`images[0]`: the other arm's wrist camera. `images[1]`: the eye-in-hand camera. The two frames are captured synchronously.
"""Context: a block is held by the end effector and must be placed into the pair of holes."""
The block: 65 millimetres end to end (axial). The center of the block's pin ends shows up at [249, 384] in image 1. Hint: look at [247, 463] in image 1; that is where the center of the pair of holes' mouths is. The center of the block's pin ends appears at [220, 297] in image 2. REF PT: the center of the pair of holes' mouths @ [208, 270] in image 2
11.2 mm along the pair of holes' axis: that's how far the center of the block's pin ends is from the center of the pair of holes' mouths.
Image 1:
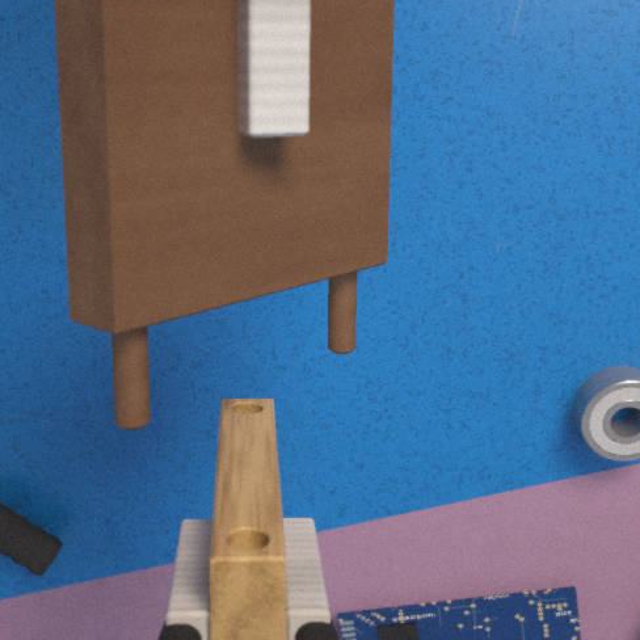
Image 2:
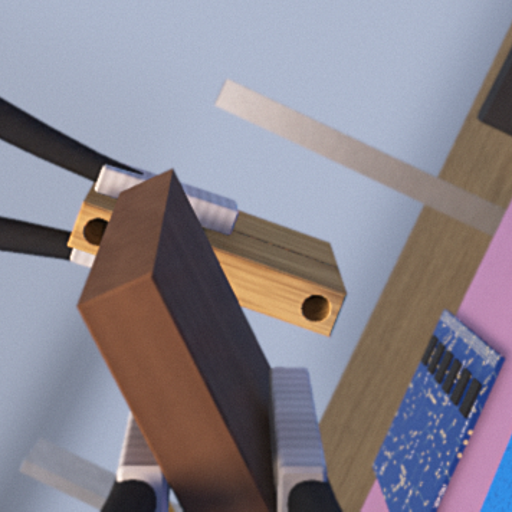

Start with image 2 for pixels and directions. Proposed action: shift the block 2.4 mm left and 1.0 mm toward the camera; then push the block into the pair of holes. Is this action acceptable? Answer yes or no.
No. Twist the block 45° counterclockwise, as seen from its tail end. Then make that move, and slide it straight in.
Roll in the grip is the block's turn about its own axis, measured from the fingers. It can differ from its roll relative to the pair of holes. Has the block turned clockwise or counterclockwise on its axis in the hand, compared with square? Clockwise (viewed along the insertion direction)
counterclockwise
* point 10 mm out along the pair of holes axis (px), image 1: [247, 398]
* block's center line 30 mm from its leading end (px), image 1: [247, 179]
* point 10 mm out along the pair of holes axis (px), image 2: [207, 289]
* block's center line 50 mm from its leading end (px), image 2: [221, 435]
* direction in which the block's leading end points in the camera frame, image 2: [-0.03, -0.15, 0.99]
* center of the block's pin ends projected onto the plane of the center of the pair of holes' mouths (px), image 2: [221, 276]
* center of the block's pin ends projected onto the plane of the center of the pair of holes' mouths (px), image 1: [249, 455]
